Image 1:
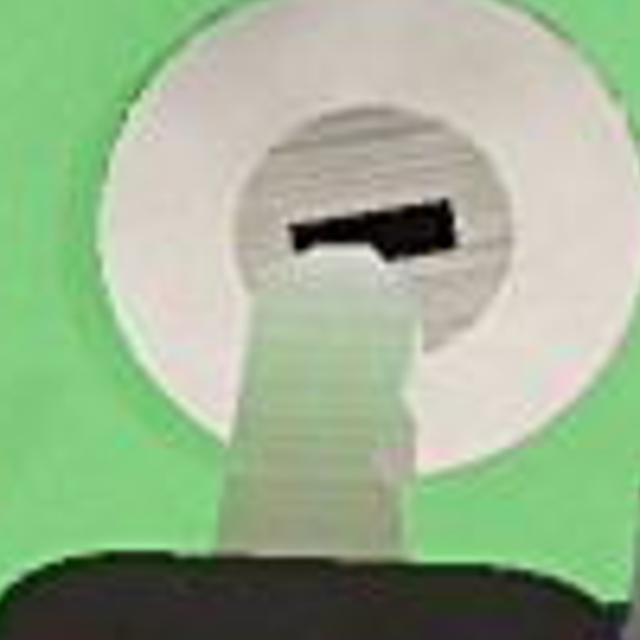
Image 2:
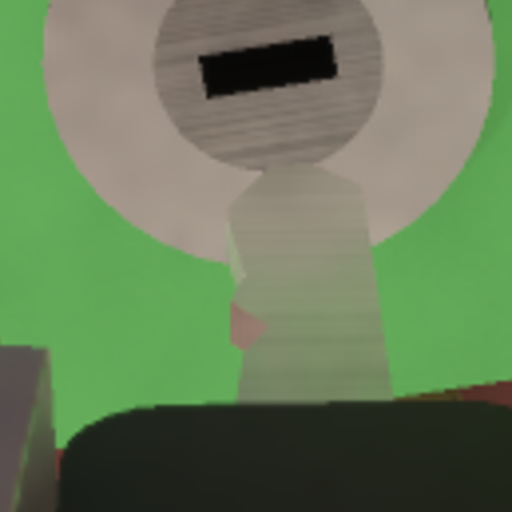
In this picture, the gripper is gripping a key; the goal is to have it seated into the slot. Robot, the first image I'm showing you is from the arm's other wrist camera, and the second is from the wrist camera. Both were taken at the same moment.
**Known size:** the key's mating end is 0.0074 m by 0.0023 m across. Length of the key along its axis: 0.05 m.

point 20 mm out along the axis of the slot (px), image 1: [382, 431]
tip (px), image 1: [345, 269]
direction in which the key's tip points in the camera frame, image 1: [0.06, -0.48, 0.87]
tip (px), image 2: [290, 183]
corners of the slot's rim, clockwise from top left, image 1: [288, 224], [450, 198], [459, 249], [298, 275]
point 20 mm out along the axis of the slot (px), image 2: [257, 215]

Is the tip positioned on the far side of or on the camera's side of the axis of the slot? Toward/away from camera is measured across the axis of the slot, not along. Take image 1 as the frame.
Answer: camera's side

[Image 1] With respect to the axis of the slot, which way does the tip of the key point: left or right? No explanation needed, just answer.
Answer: right
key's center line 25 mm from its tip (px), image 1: [315, 556]
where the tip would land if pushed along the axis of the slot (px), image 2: [294, 112]
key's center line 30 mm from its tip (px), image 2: [315, 457]
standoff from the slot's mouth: 10 mm

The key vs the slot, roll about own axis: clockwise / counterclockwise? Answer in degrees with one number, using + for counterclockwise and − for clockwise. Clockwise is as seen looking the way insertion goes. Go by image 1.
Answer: -10.7

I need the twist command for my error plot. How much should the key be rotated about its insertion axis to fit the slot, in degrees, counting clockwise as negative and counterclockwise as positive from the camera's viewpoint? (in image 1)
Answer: 10.7°
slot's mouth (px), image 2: [268, 66]
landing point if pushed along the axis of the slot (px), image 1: [343, 181]
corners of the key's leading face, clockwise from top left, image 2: [270, 163], [311, 163], [310, 201], [270, 202]
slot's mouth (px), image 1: [373, 236]
